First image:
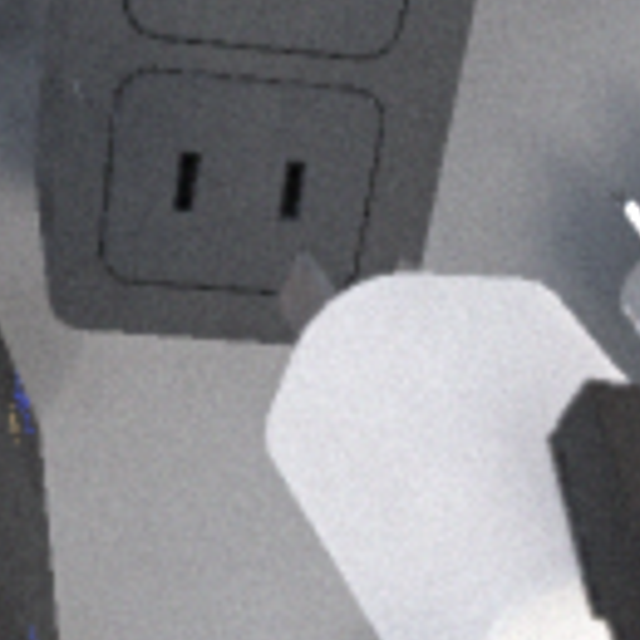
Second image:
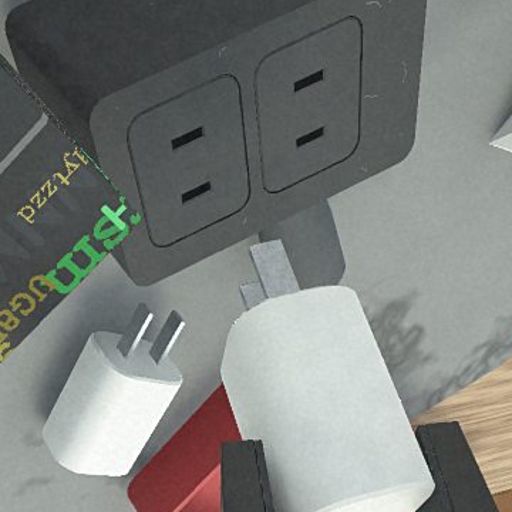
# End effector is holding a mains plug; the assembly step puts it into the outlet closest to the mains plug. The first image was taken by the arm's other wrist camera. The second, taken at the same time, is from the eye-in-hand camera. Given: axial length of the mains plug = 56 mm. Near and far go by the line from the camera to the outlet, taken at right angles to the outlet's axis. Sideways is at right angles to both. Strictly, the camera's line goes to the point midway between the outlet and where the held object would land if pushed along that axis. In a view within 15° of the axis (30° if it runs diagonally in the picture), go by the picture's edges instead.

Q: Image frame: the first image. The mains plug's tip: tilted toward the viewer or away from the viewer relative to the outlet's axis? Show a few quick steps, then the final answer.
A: If it were straight, the mains plug would be seen about 24° from end-on
It's seen about 45° from end-on
Its rear end leans 45 - 24 = 21° away from the viewer, so its tip points toward the viewer
=> Toward
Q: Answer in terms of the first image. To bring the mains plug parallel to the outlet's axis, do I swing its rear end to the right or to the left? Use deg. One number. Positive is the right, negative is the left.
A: -6
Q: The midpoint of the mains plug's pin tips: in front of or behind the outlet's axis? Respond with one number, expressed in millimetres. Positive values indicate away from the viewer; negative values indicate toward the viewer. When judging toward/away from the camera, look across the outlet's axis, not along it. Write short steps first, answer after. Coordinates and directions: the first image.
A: The first image: tip at (343, 280), outlet at (240, 188)
The second image: tip at (258, 264), outlet at (192, 166)
Let g be the gap along the axis, d the offset away from the first image's camera, and s the offset to the right in the first image
s ≈ 5.8 mm
In the first image it looks 13.1 mm out along the axis: 0.34 g + 0.94 d - 0.04 s = 13.1
In the second image it looks 21.8 mm out along the axis: 0.64 g + 0.05 d + 0.77 s = 21.8
Solving: g = 26.7 mm, d = 4.5 mm
=> 4.5
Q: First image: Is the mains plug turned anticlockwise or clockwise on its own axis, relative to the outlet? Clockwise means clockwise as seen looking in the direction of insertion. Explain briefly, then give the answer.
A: Across its tip, its midline runs from (333, 305) to (353, 254)
Matched to the outlet, that would run from (336, 304) to (350, 254)
So it's rolled about 7° clockwise
=> Clockwise
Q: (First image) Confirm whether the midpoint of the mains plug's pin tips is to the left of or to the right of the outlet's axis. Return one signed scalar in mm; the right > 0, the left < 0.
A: 5.8
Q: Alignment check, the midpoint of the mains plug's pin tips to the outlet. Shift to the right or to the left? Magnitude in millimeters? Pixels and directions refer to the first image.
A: 5.8 mm left
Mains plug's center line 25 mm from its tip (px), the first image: (449, 429)
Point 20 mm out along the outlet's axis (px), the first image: (266, 246)
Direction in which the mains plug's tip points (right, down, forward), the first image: [-0.36, -0.71, 0.61]
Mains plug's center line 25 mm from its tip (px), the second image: (298, 372)
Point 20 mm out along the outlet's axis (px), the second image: (240, 214)
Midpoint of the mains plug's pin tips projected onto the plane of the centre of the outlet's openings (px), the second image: (195, 198)
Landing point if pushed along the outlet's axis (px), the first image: (300, 198)
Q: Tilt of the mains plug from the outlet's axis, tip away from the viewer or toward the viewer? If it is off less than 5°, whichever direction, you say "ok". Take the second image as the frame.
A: Toward
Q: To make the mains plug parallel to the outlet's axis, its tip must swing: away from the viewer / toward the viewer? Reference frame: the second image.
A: Away
